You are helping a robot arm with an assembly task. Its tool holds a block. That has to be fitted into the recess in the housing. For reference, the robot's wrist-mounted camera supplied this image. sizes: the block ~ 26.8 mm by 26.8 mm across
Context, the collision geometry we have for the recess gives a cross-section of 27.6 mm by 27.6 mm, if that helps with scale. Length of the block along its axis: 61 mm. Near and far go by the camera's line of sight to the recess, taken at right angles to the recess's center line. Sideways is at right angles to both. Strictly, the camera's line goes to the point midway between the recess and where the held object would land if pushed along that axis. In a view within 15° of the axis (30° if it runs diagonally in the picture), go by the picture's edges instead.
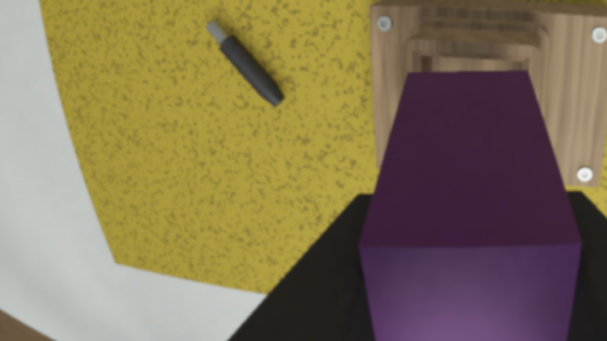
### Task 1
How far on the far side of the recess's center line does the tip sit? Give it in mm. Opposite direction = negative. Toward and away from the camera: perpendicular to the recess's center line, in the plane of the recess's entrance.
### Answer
-5

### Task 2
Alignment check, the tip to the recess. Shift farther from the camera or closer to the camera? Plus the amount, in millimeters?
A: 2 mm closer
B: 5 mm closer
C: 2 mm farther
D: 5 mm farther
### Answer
D

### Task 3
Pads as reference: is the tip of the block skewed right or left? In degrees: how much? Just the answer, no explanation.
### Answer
0 degrees

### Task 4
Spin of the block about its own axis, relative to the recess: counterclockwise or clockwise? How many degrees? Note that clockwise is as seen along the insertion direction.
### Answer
2 degrees counterclockwise

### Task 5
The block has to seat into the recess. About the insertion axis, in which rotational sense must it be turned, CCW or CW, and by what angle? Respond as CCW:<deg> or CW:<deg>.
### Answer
CW:2

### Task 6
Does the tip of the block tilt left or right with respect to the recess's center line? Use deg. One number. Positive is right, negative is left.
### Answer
-10

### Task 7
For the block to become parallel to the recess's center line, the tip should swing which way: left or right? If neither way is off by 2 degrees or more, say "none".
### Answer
Right

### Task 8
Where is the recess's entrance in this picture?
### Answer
(469, 108)

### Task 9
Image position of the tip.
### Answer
(468, 125)

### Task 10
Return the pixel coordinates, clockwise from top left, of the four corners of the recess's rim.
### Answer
(419, 57), (521, 63), (516, 158), (420, 150)

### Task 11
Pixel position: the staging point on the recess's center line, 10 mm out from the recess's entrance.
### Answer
(463, 122)

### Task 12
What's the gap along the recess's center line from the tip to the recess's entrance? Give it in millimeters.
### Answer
22 mm

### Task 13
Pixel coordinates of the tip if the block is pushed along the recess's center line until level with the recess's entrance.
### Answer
(480, 95)

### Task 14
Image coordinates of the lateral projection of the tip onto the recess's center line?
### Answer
(454, 140)
